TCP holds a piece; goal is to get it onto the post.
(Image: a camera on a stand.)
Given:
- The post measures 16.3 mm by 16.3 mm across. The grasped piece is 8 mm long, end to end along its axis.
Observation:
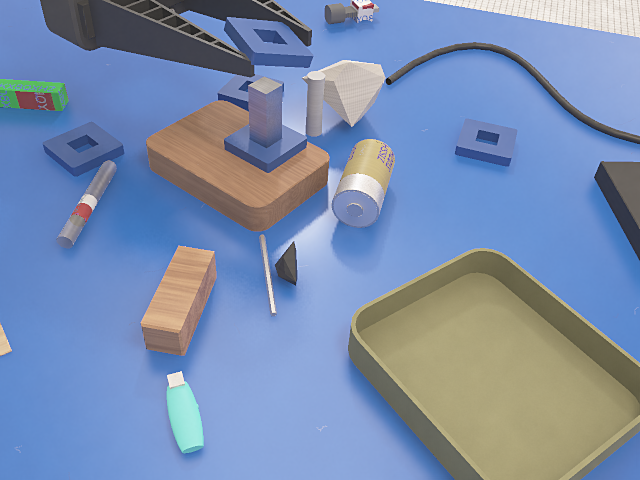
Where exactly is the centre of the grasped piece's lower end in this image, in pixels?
(266, 48)
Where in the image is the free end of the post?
(265, 85)
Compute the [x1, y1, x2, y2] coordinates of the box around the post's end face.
[248, 76, 282, 94]
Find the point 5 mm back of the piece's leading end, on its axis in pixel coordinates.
(268, 41)
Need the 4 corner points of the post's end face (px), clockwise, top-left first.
(248, 85), (264, 76), (282, 84), (266, 94)
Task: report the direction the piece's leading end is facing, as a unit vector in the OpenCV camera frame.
[-0.32, 0.72, 0.61]
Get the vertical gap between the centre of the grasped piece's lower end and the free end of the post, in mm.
29 mm
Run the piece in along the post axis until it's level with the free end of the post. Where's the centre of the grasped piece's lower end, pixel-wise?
(266, 89)
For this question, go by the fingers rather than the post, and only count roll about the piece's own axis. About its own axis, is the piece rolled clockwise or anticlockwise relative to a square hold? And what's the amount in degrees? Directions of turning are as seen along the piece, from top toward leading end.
clockwise, 23°
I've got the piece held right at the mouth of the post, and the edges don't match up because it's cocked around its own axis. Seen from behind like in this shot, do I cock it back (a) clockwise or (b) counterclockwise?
b
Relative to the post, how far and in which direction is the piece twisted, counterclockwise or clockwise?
It's twisted 22° clockwise.
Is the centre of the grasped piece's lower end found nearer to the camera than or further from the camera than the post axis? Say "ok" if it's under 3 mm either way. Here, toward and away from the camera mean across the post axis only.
nearer
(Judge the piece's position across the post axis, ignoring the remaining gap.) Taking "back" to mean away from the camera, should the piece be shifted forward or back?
back
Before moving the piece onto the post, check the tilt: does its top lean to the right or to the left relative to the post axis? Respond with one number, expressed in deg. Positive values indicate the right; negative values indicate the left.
16
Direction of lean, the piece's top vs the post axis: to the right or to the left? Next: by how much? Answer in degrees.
right, 16°
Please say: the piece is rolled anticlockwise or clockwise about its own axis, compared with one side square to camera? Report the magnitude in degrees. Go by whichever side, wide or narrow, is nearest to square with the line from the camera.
anticlockwise, 33°
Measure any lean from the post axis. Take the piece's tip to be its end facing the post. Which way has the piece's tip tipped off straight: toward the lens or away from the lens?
Toward the lens, by 2°.
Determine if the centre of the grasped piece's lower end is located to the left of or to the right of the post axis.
right
